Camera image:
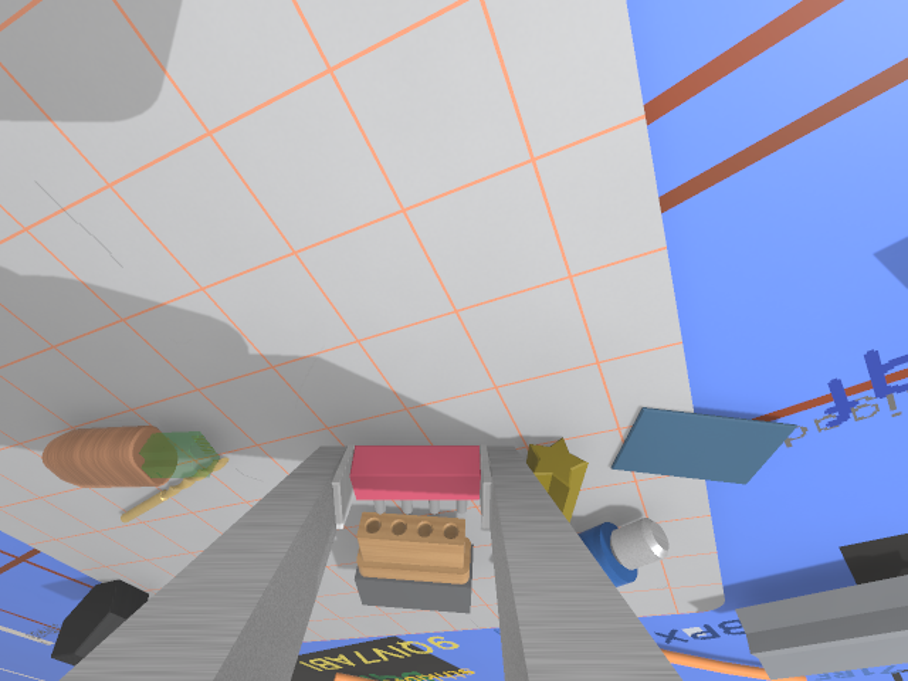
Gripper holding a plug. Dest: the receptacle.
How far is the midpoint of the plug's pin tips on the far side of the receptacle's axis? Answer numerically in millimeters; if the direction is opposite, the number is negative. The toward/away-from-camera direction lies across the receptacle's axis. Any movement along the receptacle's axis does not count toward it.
+1.0
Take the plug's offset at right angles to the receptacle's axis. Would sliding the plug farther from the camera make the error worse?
Yes
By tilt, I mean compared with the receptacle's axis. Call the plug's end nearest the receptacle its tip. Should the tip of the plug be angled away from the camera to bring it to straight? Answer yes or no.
no
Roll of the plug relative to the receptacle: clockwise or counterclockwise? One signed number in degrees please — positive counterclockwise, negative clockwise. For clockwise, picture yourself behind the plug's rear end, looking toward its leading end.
+4.2
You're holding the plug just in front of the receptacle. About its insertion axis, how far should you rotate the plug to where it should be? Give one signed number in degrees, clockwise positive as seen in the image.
+4.2°
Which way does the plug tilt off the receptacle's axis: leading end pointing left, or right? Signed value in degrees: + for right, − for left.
+0.6
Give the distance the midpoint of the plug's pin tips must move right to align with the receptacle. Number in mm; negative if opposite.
-3.4
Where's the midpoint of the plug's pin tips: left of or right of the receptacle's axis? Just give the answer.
right
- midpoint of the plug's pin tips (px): x=421, y=509
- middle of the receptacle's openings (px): x=411, y=528
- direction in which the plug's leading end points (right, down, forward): [0.00, 0.72, 0.69]
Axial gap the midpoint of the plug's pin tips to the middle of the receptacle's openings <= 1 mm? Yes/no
no
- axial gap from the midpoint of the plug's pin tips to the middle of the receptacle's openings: 8.3 mm
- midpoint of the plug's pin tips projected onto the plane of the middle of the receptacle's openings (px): x=422, y=523
